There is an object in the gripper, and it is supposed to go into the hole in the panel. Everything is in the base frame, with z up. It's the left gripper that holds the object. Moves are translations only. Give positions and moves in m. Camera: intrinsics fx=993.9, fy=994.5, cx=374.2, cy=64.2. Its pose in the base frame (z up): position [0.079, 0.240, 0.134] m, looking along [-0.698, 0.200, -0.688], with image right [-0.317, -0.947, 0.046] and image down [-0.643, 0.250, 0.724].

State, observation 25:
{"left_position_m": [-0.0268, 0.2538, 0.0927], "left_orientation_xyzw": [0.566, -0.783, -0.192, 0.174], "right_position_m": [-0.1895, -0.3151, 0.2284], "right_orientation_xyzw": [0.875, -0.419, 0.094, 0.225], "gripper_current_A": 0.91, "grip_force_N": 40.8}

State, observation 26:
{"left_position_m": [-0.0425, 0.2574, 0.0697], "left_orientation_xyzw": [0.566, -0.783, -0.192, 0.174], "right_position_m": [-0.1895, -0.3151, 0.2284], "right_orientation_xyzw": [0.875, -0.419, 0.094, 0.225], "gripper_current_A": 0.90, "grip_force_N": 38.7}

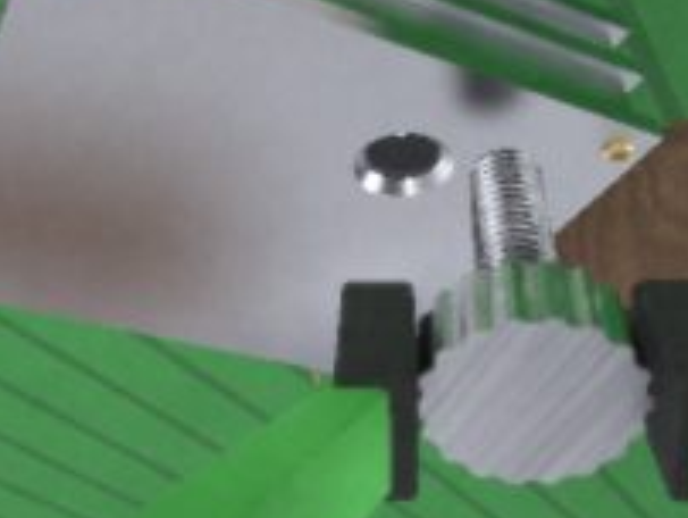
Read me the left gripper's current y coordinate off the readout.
0.2574 m
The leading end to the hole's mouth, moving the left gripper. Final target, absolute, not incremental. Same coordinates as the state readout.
[-0.0437, 0.2743, 0.0617]
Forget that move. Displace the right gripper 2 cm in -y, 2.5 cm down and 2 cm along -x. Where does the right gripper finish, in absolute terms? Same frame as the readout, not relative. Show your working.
Now at [-0.1895, -0.3151, 0.2284]
Move by [-0.0200, -0.0200, -0.0250]
x: -0.1895 - 0.0200 = -0.2095
y: -0.3151 - 0.0200 = -0.3351
z: 0.2284 - 0.0250 = 0.2034
Final answer: [-0.2095, -0.3351, 0.2034]
